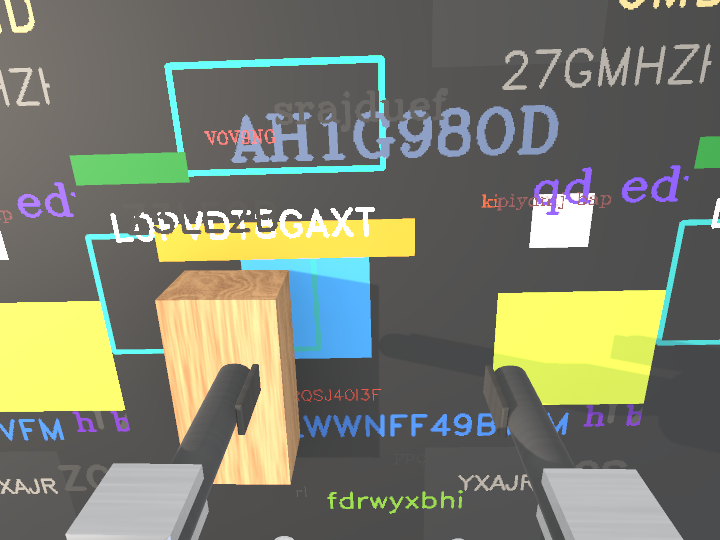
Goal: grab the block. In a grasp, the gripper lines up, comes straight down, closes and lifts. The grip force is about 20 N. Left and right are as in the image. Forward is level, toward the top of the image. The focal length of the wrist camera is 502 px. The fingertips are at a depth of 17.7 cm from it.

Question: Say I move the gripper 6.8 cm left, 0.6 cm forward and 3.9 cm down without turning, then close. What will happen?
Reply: It's held firmly, and lifts cleanly.

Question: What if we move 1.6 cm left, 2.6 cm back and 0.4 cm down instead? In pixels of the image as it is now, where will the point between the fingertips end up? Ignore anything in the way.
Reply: [327, 429]

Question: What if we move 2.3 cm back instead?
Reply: [371, 432]

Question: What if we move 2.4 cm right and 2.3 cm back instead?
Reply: [437, 431]

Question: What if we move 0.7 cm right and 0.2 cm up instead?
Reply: [390, 381]

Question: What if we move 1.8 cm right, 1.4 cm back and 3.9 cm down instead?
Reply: [412, 356]

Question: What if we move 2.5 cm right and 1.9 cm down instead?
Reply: [435, 350]

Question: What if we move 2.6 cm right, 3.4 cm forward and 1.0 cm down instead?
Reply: [448, 279]
